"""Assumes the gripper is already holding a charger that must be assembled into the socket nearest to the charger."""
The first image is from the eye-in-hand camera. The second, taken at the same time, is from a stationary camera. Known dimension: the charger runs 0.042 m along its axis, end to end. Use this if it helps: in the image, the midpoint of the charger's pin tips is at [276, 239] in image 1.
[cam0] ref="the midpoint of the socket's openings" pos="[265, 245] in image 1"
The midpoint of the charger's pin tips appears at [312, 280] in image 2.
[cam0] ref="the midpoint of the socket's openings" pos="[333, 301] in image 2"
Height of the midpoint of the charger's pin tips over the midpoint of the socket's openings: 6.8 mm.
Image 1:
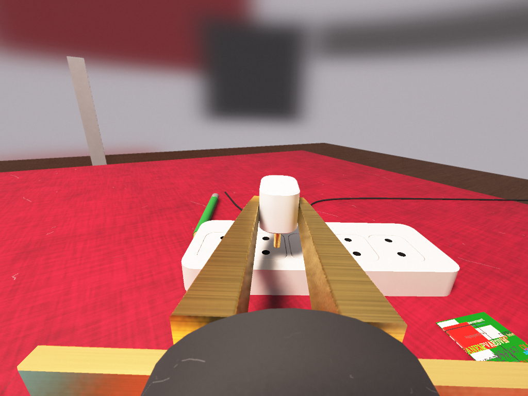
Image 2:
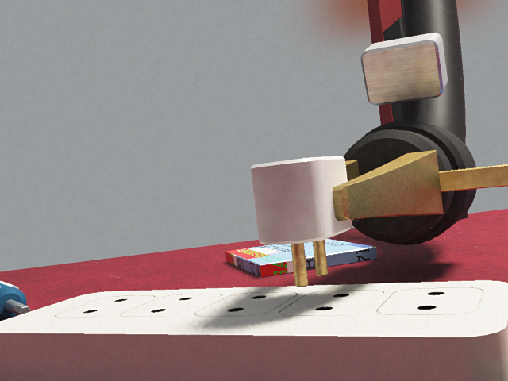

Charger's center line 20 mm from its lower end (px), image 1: [278, 213]
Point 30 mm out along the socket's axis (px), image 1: [266, 207]
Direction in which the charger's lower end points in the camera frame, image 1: [-0.03, 0.94, 0.35]
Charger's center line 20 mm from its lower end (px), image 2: [306, 223]
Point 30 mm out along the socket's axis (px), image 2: [323, 213]
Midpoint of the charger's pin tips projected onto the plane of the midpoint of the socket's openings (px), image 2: [314, 299]
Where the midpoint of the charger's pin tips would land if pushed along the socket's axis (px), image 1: [276, 247]
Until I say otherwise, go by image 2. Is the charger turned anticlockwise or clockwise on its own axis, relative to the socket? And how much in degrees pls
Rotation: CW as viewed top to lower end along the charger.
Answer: Clockwise, 2.1°
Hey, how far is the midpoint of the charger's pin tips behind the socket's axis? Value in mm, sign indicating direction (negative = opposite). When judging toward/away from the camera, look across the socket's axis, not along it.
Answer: 6
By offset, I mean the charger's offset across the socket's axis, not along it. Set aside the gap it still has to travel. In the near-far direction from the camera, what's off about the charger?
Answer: It's too far from the camera.
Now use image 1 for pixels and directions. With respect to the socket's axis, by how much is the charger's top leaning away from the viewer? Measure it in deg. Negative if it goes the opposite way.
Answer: 0.0
